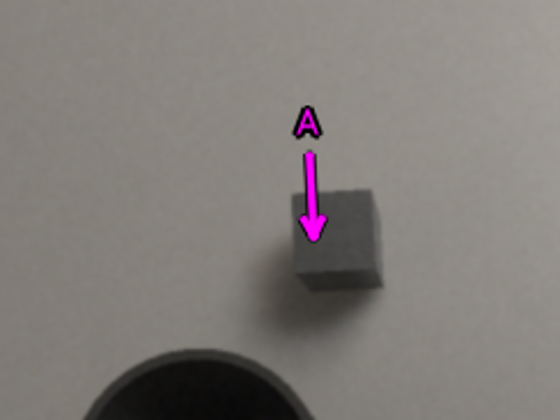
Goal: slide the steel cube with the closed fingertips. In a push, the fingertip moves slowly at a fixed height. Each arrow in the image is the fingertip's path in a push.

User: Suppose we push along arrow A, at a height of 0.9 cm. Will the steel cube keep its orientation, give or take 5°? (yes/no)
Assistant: no
